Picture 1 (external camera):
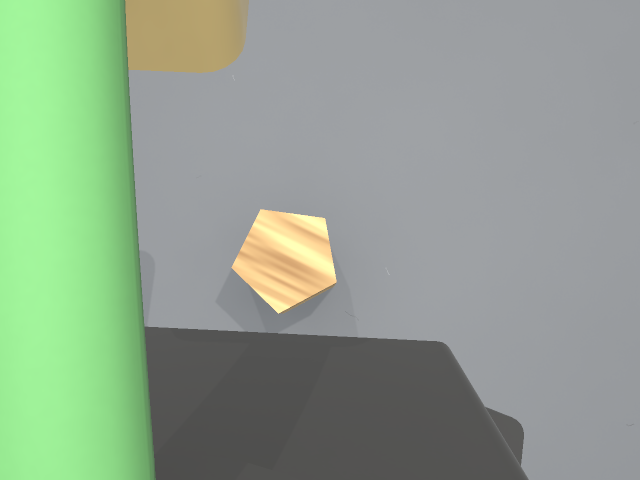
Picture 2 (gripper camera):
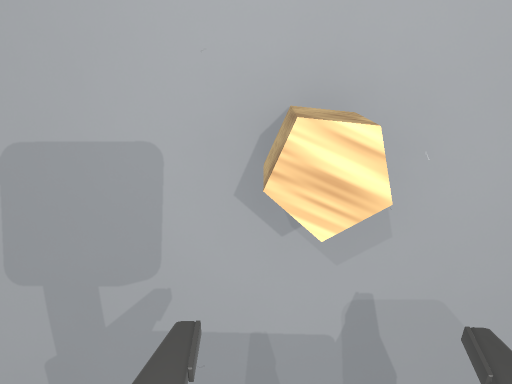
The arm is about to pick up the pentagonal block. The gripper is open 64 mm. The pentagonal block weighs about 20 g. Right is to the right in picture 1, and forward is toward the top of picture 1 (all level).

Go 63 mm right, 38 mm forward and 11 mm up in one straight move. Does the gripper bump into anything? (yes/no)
no
